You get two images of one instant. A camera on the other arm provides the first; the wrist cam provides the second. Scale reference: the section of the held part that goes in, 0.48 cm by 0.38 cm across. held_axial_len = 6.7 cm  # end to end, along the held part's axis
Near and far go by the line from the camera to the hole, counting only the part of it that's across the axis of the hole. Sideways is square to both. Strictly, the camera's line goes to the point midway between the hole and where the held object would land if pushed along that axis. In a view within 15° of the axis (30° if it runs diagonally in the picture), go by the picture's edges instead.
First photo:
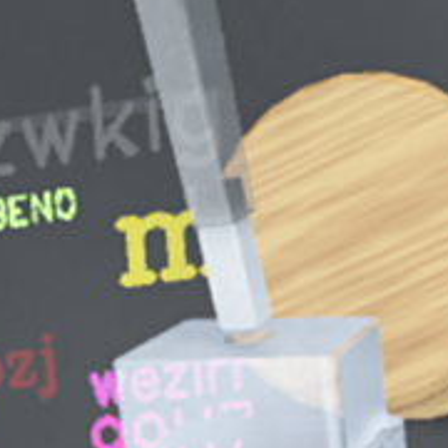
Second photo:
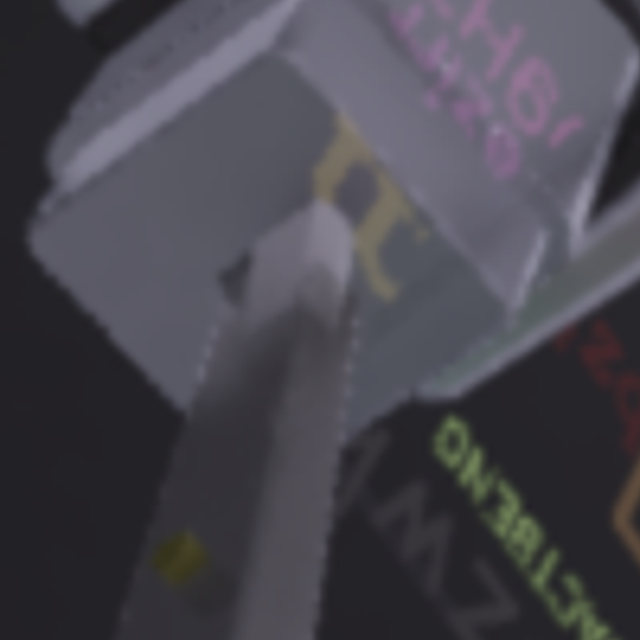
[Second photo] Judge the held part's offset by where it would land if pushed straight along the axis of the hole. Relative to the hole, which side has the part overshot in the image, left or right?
Right

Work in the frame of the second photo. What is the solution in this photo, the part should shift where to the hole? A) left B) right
A

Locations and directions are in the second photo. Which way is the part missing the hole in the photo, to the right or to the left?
It's missing it to the right.

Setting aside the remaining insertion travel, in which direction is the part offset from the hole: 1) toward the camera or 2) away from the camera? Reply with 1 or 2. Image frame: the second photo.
1

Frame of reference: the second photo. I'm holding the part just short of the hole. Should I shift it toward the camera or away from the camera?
I should shift it away from the camera.

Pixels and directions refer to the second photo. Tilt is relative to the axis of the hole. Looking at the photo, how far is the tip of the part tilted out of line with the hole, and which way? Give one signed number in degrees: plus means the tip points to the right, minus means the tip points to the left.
-6.3°
